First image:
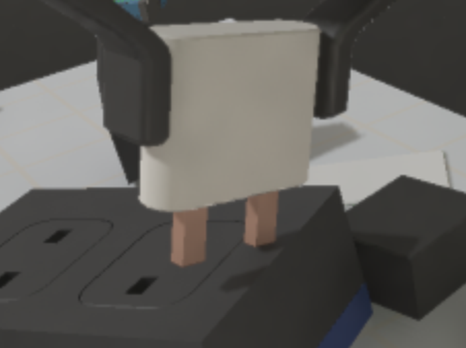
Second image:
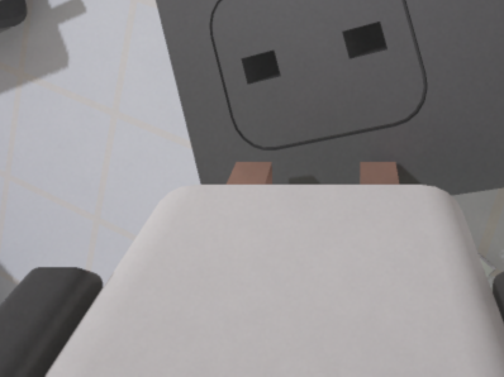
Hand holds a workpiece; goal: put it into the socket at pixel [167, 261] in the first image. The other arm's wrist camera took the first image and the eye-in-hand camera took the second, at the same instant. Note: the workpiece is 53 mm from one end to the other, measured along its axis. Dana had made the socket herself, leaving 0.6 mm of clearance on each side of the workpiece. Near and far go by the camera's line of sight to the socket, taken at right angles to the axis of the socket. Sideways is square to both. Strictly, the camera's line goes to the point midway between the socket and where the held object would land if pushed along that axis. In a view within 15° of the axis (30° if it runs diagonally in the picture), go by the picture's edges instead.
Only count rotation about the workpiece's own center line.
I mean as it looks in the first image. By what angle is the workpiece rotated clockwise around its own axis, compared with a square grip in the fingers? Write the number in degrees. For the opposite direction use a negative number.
0
